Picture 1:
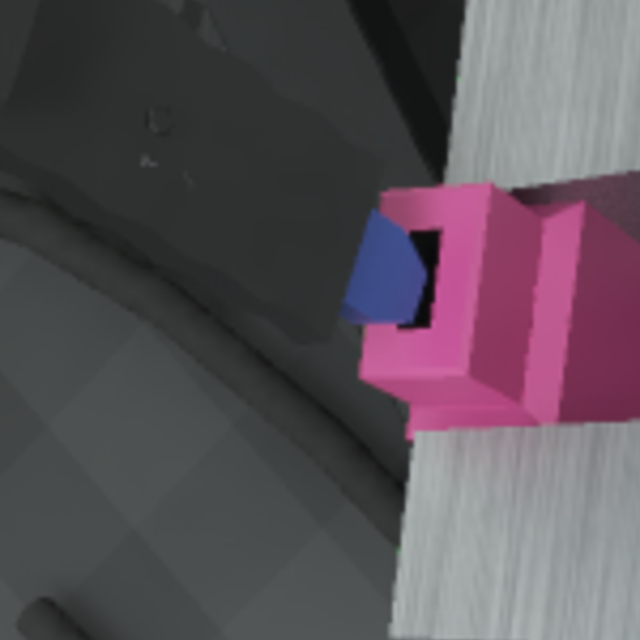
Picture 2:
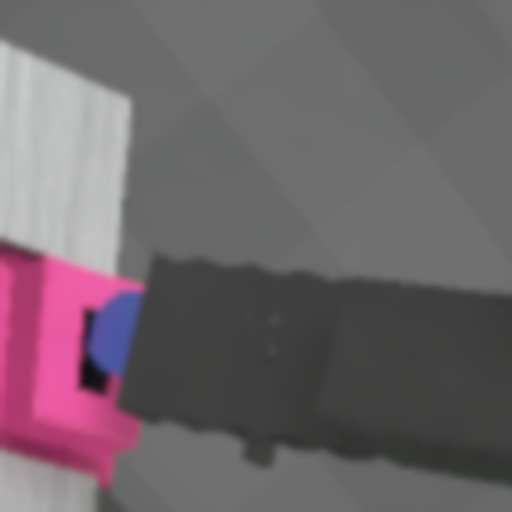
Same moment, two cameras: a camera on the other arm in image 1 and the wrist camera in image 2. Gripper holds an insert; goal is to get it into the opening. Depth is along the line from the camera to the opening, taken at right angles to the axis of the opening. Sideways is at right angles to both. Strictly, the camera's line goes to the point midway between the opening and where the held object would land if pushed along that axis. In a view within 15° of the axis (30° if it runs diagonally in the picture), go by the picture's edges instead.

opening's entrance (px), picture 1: (419, 279)
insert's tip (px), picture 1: (413, 299)
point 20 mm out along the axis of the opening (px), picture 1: (158, 123)
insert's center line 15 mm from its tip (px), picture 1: (176, 148)
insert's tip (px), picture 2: (99, 331)
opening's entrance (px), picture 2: (96, 352)
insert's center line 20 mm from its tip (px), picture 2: (324, 365)
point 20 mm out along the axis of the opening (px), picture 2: (249, 296)
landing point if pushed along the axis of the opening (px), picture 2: (95, 332)
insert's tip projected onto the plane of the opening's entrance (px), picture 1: (419, 302)
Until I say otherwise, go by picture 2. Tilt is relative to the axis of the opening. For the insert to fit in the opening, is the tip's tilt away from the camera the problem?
No
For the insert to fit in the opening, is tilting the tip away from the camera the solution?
Yes
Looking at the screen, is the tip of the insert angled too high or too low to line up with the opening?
Too high
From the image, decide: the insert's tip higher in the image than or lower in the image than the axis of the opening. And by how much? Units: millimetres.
1.1 mm higher
